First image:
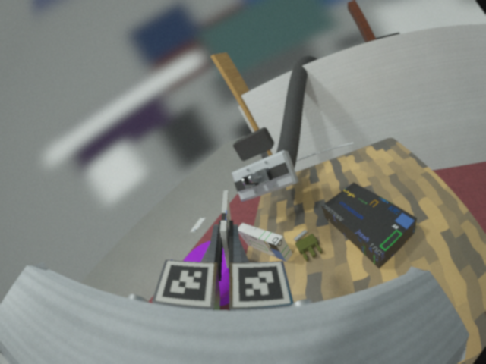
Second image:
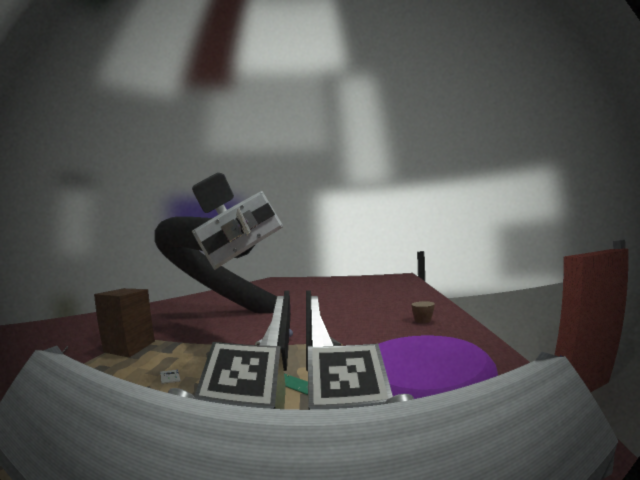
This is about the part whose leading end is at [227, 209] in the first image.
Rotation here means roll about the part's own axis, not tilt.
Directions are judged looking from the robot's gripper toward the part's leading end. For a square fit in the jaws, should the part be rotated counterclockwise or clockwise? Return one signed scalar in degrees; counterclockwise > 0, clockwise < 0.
-5

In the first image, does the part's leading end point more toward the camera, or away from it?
Away

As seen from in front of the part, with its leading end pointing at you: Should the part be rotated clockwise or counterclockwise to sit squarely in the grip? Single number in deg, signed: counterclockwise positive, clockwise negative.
5

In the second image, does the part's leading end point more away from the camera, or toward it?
Toward

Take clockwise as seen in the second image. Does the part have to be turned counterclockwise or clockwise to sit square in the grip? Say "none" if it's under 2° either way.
Counterclockwise
